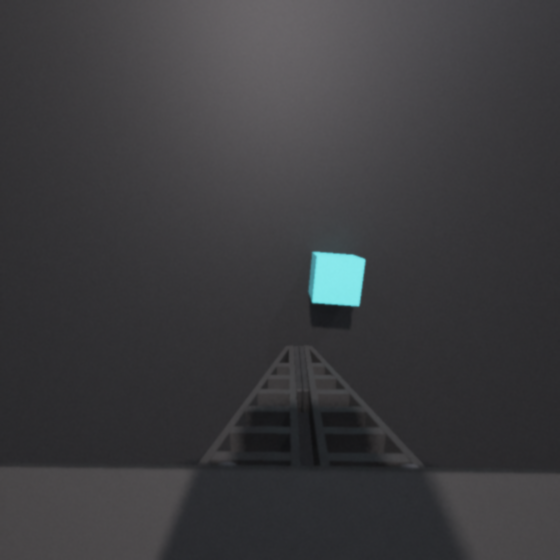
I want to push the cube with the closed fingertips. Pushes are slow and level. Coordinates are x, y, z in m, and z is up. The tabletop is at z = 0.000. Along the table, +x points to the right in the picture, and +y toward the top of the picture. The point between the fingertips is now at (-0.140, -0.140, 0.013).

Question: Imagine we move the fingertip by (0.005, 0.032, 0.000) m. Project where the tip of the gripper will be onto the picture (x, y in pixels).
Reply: (311, 289)

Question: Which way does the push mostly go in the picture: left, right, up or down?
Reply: up

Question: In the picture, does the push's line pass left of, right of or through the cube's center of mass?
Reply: Left of it

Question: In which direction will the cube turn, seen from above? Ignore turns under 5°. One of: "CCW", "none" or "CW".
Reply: CW

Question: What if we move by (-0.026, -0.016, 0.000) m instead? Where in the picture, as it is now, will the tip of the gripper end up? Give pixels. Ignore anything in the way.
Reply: (245, 384)

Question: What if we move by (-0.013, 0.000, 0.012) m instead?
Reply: (268, 367)

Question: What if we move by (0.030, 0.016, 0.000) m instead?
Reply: (363, 323)

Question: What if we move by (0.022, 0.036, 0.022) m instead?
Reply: (362, 291)

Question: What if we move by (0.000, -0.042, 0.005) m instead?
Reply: (298, 440)
